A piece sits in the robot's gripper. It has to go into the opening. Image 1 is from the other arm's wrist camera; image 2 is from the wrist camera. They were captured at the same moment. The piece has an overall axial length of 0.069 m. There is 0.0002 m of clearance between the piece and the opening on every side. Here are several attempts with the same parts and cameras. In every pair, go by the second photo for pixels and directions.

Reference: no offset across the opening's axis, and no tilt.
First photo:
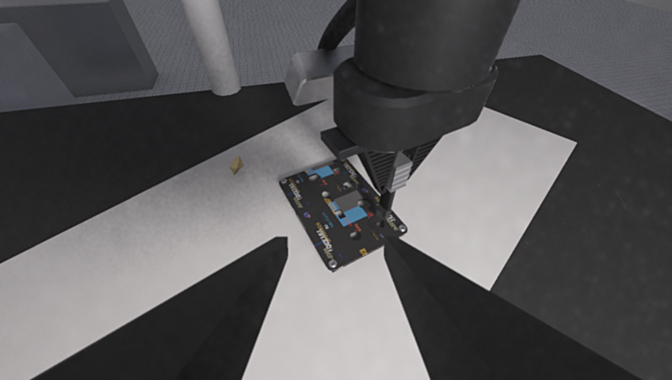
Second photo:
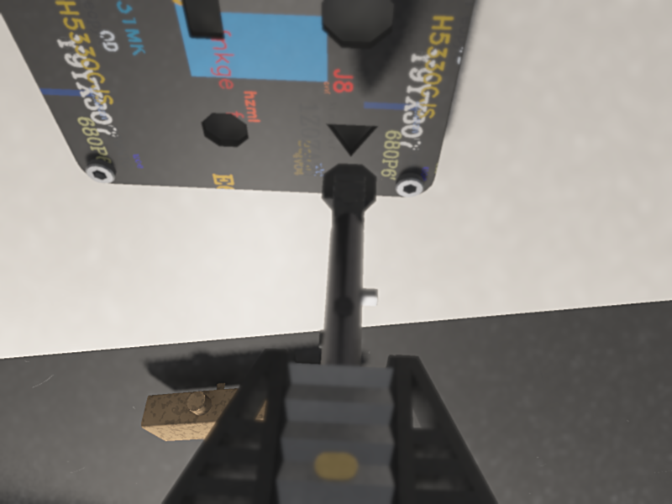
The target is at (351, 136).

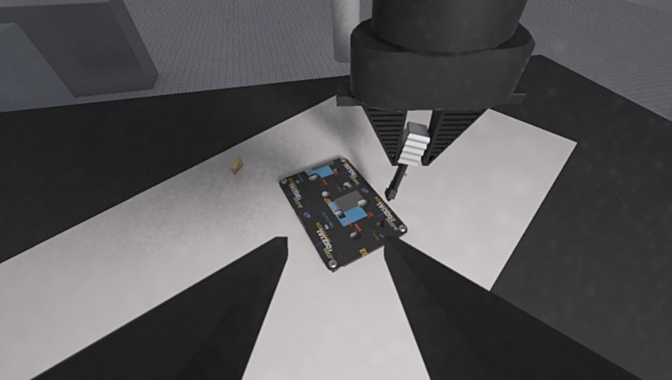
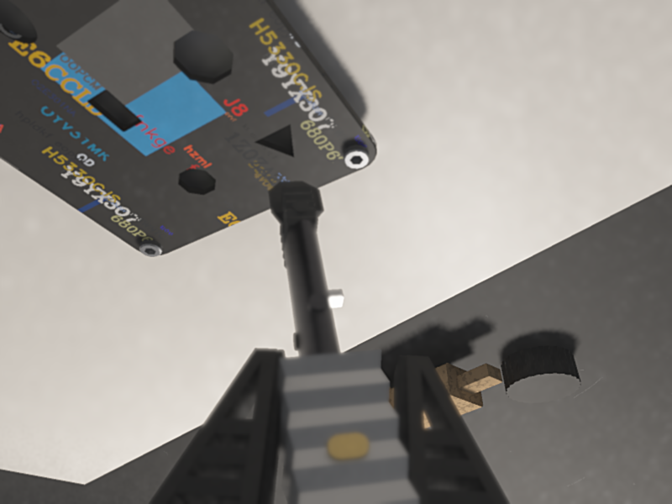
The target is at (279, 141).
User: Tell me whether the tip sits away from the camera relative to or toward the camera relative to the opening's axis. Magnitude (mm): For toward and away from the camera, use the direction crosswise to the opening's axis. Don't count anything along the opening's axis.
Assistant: Toward, 9.1 mm
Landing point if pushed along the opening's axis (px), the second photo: (294, 112)
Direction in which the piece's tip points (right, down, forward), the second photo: [-0.16, -0.74, 0.66]

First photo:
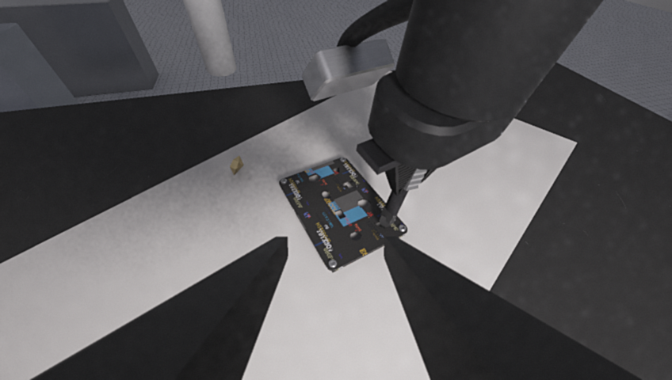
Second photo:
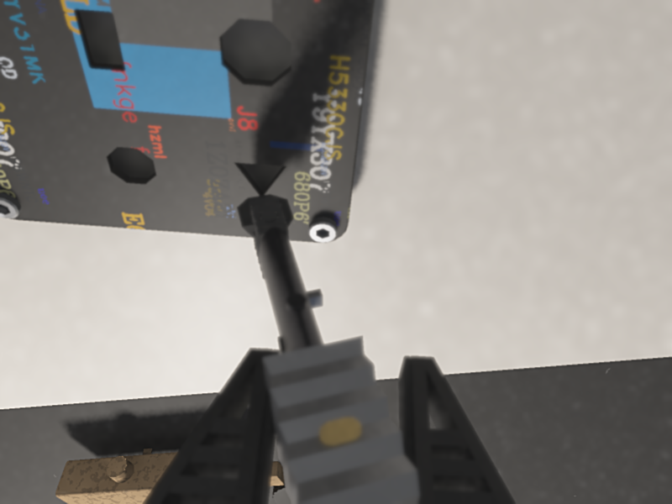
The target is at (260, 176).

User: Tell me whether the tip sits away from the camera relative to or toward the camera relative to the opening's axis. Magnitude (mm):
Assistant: Away, 4.1 mm
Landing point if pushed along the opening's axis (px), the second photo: (261, 191)
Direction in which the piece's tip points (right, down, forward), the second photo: [-0.27, -0.67, 0.69]

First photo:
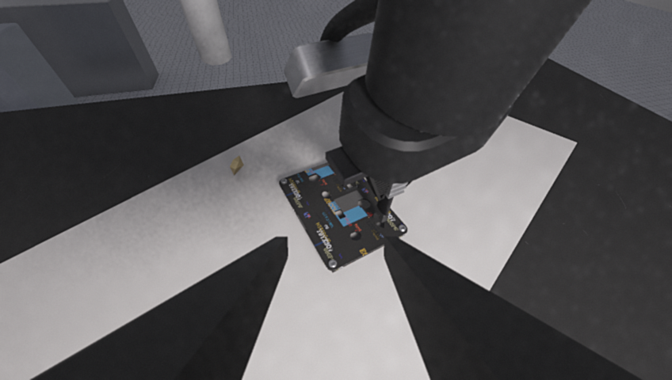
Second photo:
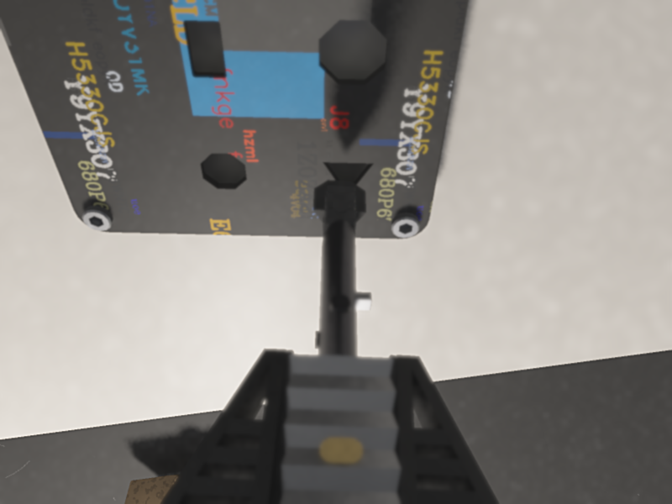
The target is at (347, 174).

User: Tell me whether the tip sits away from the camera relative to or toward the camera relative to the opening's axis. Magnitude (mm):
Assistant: Toward, 1.1 mm
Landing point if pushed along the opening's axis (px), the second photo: (339, 170)
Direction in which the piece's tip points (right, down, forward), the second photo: [0.01, -0.75, 0.67]
